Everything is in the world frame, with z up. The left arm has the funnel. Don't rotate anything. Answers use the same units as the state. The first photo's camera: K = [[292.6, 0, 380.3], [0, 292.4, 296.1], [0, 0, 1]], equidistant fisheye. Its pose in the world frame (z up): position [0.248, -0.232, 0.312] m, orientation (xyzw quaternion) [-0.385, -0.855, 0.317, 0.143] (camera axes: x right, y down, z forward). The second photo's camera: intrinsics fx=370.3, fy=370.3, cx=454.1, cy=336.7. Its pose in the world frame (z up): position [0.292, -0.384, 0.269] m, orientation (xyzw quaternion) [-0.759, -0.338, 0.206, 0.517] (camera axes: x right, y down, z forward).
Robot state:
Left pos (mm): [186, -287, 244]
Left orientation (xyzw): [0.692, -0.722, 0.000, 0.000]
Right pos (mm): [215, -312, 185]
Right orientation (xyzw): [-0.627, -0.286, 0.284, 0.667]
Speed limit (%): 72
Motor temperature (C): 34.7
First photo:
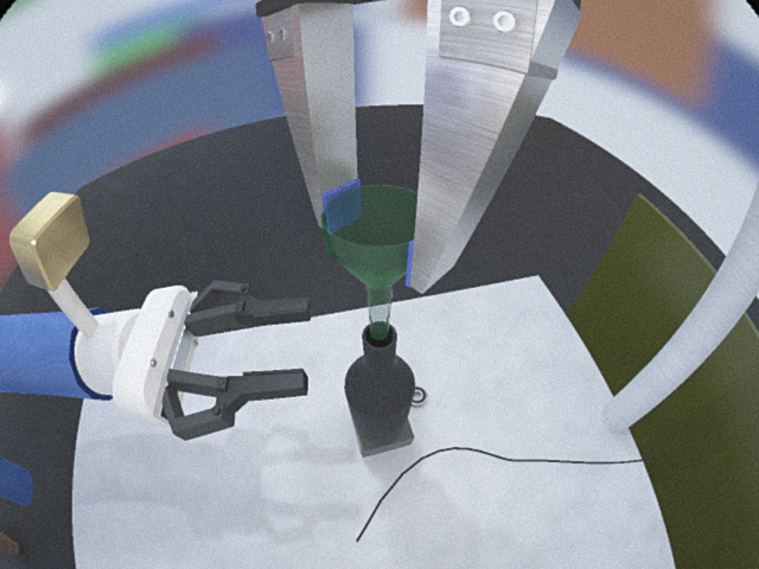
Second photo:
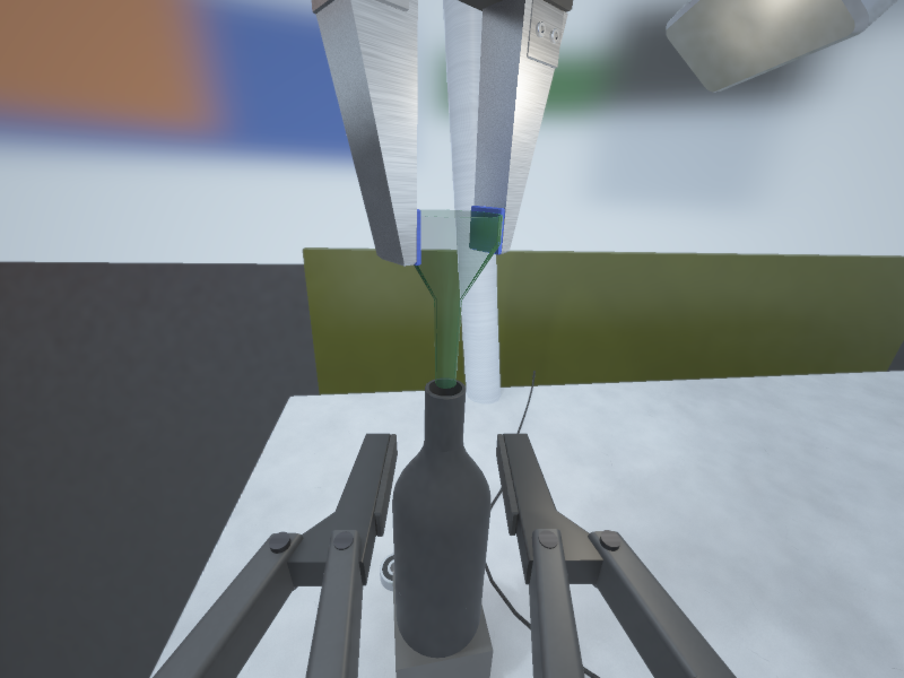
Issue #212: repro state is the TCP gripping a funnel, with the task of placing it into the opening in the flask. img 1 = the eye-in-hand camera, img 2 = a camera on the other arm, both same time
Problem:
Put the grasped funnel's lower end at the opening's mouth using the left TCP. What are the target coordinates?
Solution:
[186, -287, 242]
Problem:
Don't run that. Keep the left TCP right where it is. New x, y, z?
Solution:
[186, -287, 244]
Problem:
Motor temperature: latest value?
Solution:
34.7 C
